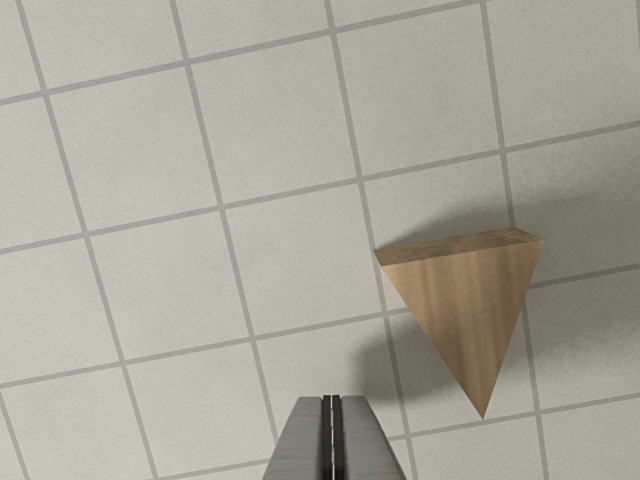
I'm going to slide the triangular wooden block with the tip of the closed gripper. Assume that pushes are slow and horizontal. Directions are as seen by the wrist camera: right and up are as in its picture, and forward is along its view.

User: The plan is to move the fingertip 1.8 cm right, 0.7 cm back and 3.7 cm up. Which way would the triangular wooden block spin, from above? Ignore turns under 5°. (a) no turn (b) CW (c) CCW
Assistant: b

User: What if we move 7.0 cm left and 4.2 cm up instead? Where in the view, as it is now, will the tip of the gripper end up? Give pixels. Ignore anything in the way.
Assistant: (14, 233)
